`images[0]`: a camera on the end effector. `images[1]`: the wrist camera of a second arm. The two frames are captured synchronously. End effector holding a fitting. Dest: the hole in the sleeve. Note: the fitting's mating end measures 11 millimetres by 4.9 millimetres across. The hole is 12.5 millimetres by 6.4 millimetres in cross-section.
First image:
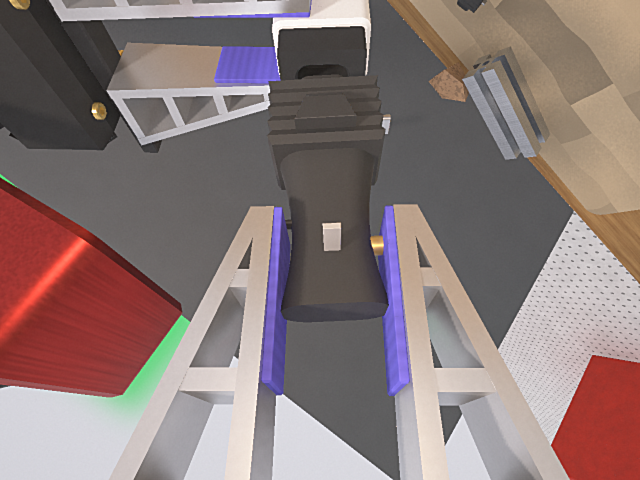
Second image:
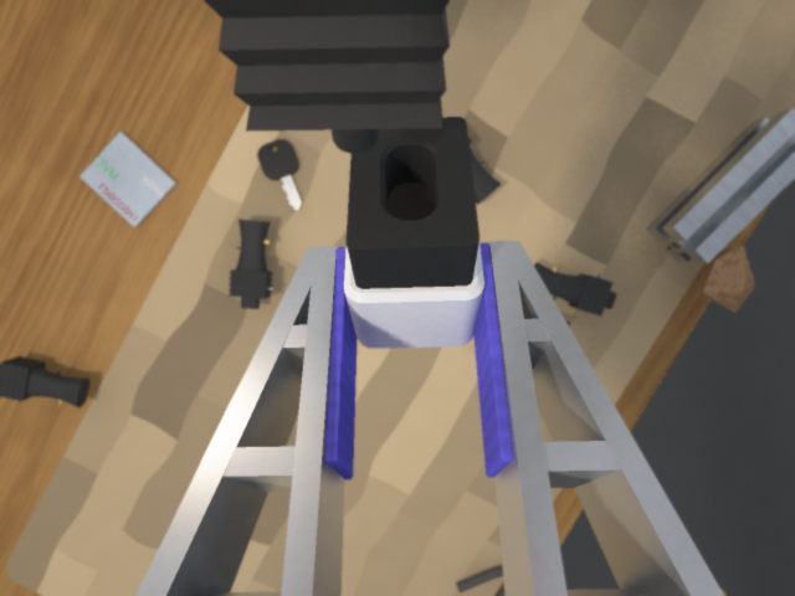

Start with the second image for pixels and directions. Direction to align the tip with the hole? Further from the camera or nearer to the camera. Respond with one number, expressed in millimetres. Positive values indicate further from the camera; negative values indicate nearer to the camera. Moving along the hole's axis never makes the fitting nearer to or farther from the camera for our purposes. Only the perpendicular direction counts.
-0.5
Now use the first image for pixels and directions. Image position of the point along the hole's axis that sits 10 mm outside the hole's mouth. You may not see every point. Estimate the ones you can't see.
[322, 106]
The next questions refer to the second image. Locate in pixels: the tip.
[357, 119]
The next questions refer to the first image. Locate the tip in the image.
[322, 83]
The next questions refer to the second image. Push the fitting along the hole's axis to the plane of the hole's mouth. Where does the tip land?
[365, 178]
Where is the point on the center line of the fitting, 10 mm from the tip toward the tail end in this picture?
[347, 25]
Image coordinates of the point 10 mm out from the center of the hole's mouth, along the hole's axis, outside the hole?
[408, 108]
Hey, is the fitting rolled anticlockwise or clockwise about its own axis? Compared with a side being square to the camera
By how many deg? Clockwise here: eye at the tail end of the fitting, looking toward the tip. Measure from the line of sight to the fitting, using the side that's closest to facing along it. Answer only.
6 degrees clockwise
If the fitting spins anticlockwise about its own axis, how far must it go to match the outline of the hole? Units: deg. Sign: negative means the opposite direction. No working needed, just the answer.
0
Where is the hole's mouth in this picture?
[410, 177]
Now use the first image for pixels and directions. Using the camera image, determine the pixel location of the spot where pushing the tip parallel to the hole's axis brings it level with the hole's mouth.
[322, 57]
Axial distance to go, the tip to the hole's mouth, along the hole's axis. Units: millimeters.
8.7 mm
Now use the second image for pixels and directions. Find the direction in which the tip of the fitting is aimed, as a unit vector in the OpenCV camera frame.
[0.01, 0.53, 0.85]
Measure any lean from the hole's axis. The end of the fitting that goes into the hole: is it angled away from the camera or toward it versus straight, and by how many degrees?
Toward the camera, 2°
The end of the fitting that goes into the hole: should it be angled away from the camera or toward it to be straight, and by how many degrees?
Away from the camera, 2°
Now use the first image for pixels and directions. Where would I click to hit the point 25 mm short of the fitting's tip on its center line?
[327, 175]
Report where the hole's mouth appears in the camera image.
[322, 77]
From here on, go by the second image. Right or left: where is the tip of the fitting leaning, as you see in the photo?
left
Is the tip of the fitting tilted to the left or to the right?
The tip is tilted to the left.
